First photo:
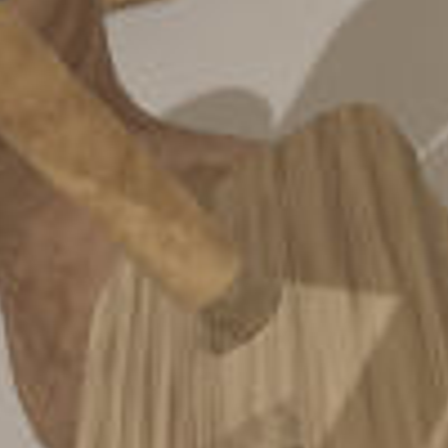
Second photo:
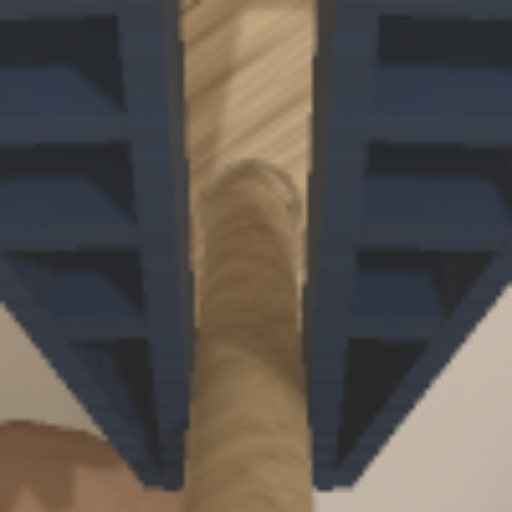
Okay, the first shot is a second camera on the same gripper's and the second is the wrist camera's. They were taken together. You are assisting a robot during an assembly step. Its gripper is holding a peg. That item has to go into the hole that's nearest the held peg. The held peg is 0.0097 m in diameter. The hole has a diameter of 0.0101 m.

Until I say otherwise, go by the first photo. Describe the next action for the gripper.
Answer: It's lined up and straight, so guide it straight in.
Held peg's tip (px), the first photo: (208, 278)
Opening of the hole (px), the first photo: (239, 312)
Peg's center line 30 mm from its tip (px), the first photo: (22, 89)
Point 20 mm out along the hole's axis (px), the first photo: (124, 192)
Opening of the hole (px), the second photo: (249, 208)
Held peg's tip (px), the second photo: (249, 221)
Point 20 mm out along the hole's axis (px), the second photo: (249, 261)
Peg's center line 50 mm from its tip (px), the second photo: (248, 393)
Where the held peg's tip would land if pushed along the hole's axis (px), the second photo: (249, 206)
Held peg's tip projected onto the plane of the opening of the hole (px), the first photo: (241, 312)

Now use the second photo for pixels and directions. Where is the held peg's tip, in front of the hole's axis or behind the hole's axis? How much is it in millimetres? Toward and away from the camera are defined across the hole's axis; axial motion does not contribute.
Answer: 0 mm
